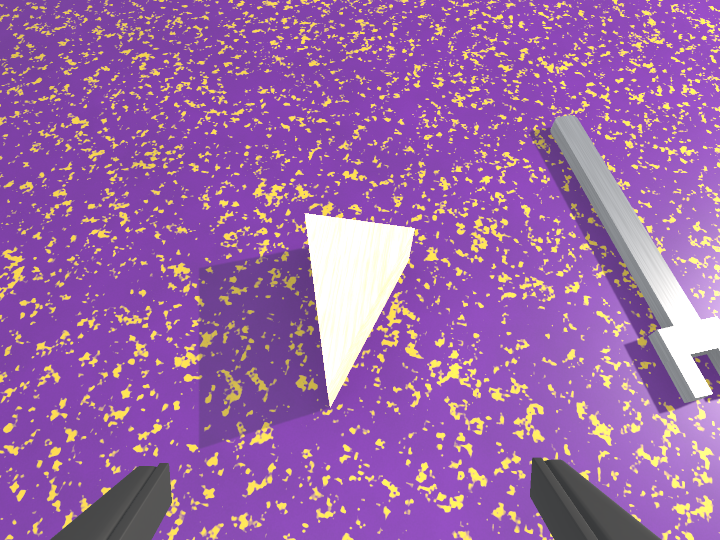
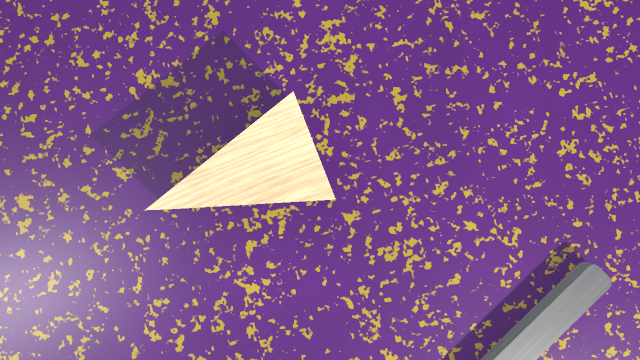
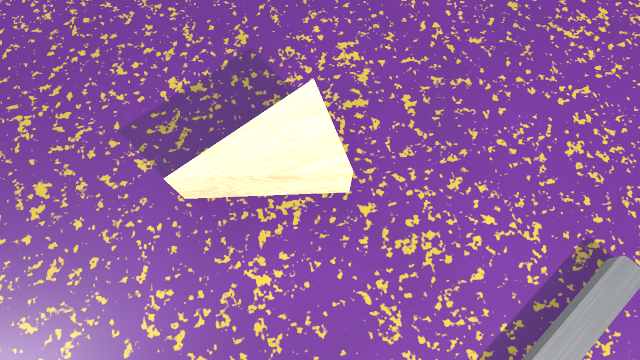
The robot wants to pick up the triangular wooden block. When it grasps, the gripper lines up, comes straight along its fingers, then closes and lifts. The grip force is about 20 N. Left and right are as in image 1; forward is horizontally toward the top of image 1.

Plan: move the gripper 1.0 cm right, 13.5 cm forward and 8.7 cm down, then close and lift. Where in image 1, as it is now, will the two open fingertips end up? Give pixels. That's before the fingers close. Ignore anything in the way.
[294, 217] and [452, 216]

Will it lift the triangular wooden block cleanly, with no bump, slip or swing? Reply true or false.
false
